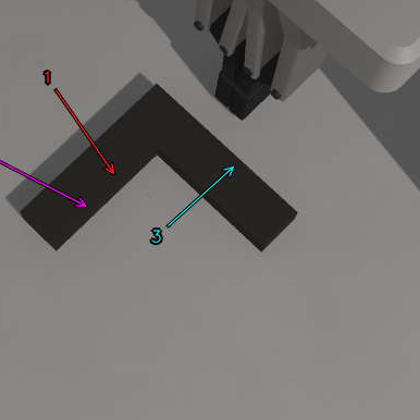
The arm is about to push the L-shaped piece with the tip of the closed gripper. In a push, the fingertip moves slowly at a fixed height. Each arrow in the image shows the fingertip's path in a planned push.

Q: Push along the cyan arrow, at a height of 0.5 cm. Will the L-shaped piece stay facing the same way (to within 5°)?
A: No
